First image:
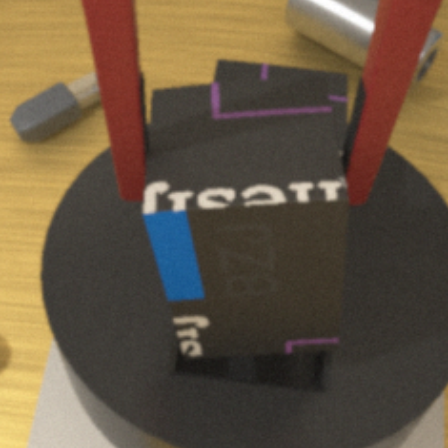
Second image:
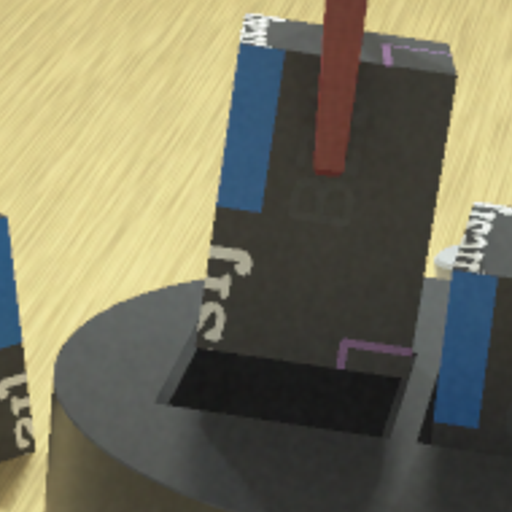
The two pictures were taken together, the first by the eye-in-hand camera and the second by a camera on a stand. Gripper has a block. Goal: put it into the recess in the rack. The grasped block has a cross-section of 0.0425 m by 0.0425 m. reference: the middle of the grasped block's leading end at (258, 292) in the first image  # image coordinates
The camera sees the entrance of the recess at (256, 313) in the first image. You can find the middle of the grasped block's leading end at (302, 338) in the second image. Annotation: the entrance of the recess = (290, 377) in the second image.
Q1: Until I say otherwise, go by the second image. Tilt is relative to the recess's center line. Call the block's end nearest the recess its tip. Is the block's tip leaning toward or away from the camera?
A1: It's leaning toward the camera.
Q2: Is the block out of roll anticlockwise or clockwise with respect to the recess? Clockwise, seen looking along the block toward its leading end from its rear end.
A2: anticlockwise
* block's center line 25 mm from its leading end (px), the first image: (252, 238)
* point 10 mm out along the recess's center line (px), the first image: (258, 295)
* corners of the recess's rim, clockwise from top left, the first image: (194, 247), (329, 264), (323, 386), (174, 368)
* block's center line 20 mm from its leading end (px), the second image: (316, 243)
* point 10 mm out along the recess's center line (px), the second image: (294, 332)
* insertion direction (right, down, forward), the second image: [-0.09, 0.91, 0.41]
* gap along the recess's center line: 8.9 mm
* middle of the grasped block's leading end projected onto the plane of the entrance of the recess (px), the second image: (298, 378)
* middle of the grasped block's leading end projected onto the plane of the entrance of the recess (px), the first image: (255, 308)
